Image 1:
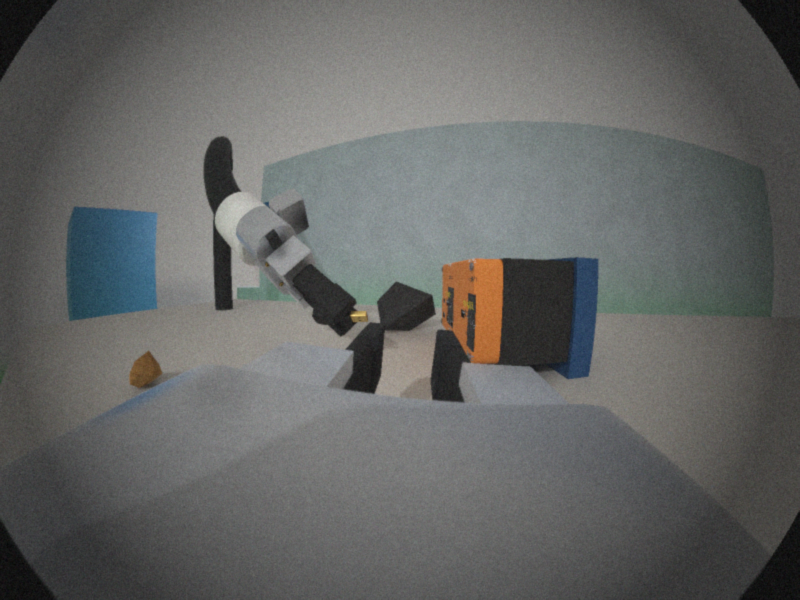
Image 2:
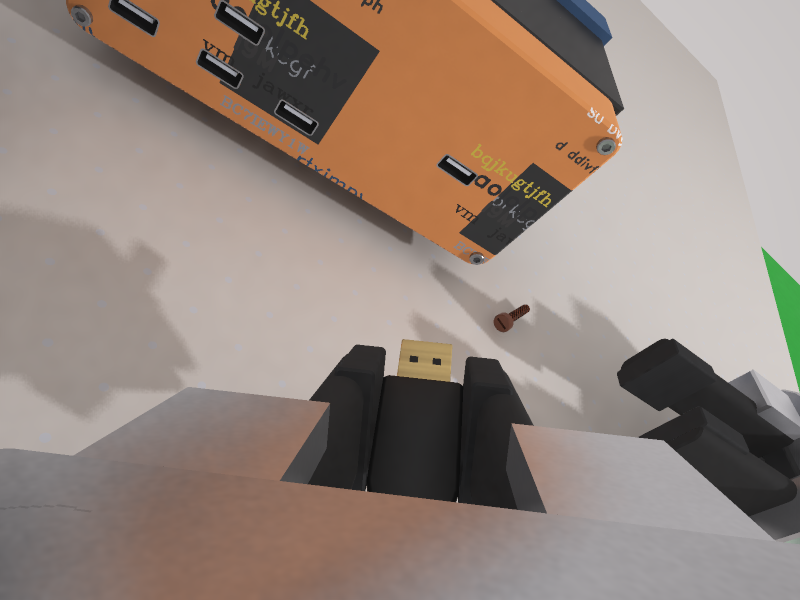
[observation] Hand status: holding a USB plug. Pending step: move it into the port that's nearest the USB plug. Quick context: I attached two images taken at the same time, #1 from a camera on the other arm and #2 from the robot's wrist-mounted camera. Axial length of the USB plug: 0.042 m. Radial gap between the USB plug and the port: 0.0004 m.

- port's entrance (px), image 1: (462, 313)
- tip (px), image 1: (367, 316)
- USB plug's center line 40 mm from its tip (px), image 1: (317, 316)
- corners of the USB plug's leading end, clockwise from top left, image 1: (366, 310), (368, 317), (367, 322), (365, 316)
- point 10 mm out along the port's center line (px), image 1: (450, 313)
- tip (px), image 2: (426, 346)
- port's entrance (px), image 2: (457, 170)
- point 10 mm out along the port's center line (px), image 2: (455, 188)
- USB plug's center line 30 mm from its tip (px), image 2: (414, 464)
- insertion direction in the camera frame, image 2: [0.11, -0.73, 0.67]
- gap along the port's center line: 73.6 mm
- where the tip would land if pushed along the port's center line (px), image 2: (444, 170)
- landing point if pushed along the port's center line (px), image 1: (461, 316)
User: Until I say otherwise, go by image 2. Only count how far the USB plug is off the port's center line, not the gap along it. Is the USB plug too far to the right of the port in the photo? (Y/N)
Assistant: N
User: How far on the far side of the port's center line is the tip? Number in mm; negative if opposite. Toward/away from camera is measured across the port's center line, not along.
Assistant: +0.5
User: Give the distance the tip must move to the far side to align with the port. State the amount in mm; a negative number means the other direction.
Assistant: -0.5
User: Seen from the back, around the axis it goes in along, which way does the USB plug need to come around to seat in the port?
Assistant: Clockwise
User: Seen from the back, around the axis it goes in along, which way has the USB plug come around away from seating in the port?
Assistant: Counterclockwise
